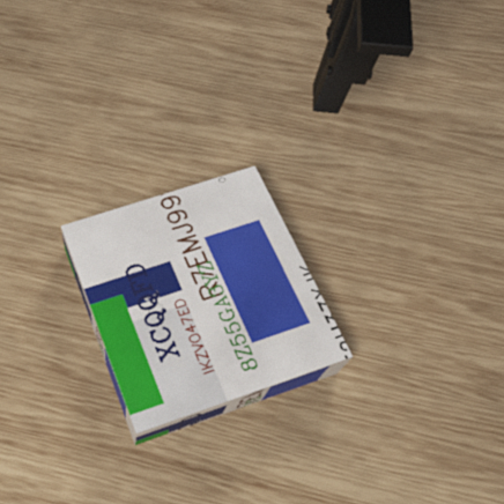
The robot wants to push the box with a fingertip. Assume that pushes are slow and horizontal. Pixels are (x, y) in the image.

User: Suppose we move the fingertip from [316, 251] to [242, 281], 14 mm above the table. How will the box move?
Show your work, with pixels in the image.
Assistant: In the image, it goes mostly left.
The center of mass is at [197, 299].
The push's line passes through the center of mass.
Pushing left, through the center of mass, slides it with almost no turn.
Answer: It slides along with almost no turn.
